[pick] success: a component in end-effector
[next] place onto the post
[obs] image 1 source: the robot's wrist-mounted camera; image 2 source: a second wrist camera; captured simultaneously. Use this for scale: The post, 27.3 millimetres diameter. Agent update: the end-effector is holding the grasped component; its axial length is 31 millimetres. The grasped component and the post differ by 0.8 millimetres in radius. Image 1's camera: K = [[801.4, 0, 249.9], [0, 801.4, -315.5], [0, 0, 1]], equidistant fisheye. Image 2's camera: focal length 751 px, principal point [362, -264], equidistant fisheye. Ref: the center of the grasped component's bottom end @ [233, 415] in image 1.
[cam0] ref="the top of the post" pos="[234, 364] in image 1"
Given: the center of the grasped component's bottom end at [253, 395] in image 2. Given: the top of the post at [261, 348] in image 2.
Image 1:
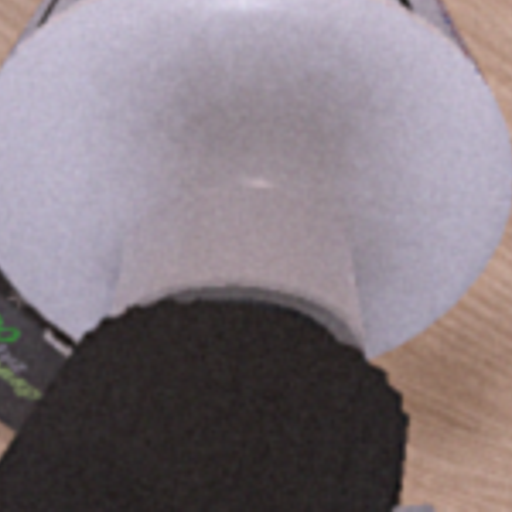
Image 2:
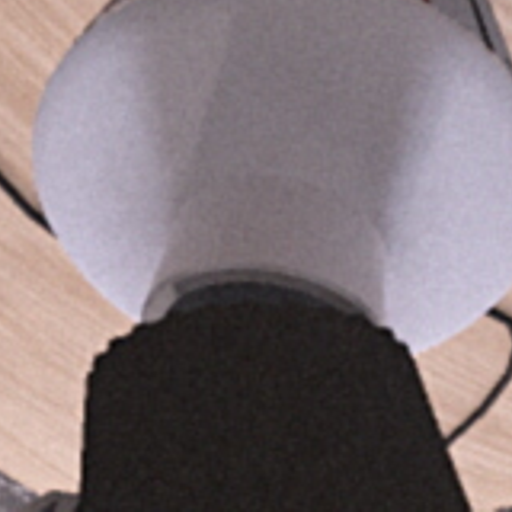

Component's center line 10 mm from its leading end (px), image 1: [207, 486]
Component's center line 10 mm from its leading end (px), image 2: [265, 472]
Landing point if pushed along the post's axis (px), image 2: [261, 348]
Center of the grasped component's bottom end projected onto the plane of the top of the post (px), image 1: [235, 364]

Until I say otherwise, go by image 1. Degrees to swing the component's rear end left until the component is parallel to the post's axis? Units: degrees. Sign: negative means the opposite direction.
-12

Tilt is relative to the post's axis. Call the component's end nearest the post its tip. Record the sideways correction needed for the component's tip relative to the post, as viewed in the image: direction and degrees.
Left, 12°

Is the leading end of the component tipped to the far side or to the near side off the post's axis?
Far side
